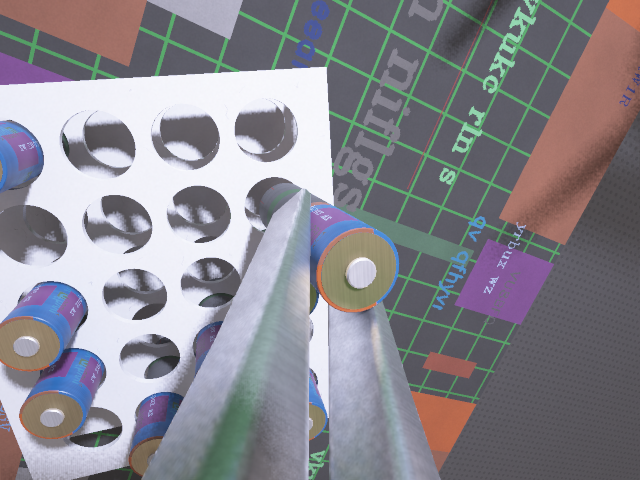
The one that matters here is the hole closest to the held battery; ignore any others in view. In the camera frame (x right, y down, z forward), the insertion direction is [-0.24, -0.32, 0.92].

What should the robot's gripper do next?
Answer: Tilt the held battery's rear end 4 degrees left and 3 degrees toward the bottom of the picture, pivoting on its tip. Move the held battery 0.003 m left. Then push it straight in.
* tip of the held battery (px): [285, 209]
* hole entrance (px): [274, 206]
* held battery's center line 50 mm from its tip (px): [334, 250]
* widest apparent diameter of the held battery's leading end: 53 px
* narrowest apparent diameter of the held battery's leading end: 50 px
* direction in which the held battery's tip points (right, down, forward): [-0.31, -0.26, 0.91]
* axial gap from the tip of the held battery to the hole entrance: 0.003 m
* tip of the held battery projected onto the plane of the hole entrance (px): [283, 206]
